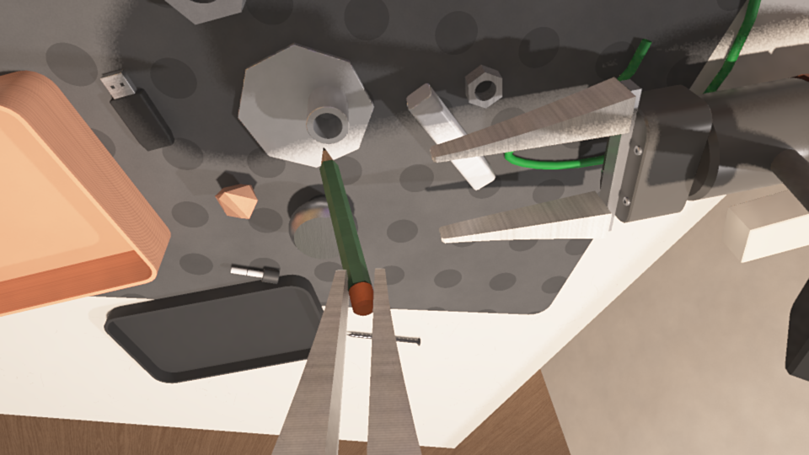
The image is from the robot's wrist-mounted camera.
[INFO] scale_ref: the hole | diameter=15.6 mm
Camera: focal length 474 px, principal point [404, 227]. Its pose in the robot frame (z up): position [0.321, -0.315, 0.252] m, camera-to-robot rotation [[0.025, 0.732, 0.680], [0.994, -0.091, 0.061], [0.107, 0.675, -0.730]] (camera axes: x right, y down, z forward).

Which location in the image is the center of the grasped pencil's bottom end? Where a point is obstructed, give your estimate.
[323, 148]

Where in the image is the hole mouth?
[327, 126]

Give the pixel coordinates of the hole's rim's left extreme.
[312, 125]

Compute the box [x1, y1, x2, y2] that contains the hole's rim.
[312, 112, 342, 138]

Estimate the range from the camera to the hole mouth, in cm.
26.1 cm

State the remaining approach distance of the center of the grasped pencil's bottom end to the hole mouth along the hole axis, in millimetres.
40.0 mm

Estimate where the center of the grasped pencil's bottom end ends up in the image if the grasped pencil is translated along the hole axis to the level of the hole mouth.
[325, 105]

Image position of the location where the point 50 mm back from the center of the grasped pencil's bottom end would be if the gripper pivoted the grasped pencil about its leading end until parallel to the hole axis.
[321, 221]

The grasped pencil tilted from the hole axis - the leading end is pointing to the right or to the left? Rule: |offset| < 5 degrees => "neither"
left

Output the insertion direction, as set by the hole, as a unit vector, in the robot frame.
[0.00, 0.00, -1.00]

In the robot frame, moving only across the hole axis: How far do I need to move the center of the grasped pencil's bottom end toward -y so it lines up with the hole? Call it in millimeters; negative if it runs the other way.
+0.3

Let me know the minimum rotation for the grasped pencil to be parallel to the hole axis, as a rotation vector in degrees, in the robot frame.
[9, -3, 0]

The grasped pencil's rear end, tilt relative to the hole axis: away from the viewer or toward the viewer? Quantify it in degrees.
away, 1 degree

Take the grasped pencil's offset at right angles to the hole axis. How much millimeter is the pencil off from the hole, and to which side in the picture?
1.6 mm to the left

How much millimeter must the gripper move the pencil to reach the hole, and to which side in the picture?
1.6 mm to the right

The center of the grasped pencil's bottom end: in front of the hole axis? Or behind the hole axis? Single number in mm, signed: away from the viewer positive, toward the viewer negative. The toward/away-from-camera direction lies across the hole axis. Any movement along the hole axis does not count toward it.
-12.2

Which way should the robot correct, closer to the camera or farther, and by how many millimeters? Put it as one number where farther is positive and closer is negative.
+12.2 mm

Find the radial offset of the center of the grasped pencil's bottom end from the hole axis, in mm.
12.3 mm
